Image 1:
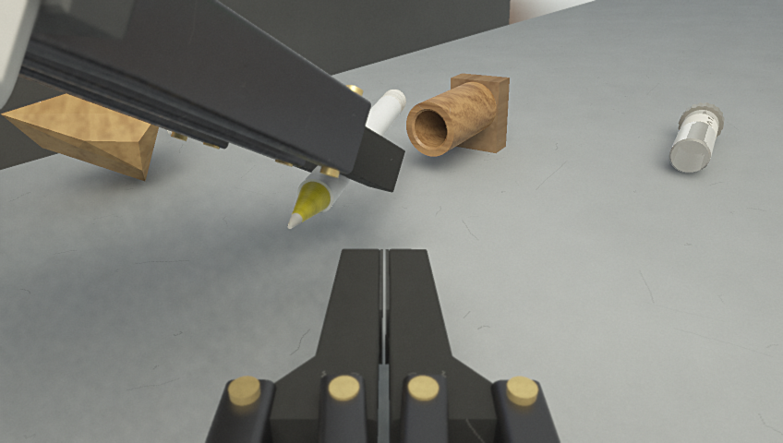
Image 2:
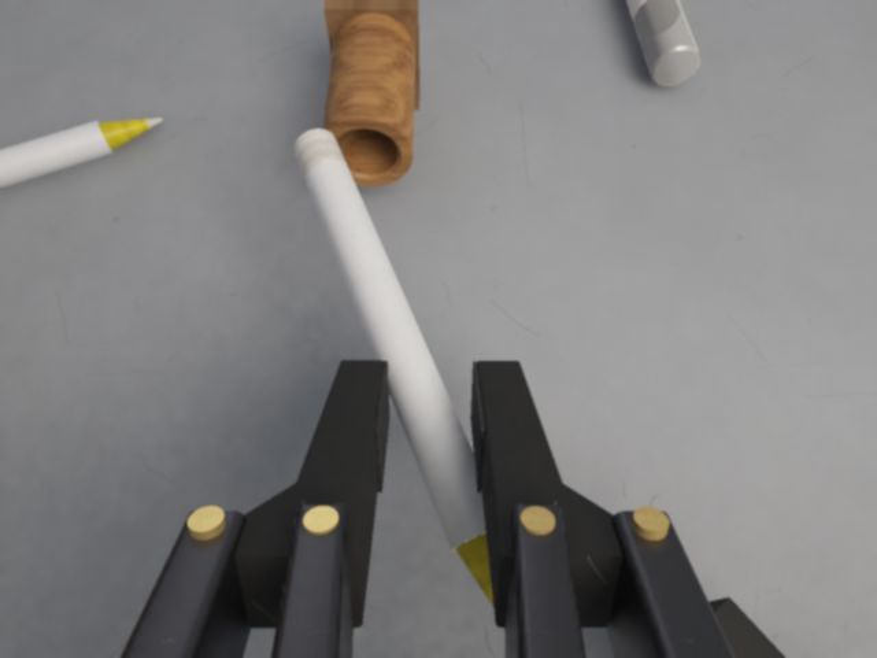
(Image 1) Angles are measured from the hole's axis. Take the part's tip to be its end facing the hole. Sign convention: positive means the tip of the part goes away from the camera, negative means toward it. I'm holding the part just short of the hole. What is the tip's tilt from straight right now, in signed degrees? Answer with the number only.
19.5

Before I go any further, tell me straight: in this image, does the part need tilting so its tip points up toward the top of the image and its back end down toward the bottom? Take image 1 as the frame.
No

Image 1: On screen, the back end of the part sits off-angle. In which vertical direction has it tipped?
Down

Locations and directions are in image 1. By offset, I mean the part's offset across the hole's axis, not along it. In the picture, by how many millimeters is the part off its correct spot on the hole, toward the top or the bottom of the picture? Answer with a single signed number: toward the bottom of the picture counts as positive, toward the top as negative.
-18.8 mm

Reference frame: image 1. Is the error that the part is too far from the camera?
Yes

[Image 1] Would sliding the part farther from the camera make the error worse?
Yes

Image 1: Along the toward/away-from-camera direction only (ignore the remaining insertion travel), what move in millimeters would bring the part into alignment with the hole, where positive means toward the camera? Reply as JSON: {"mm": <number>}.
{"mm": 3.4}
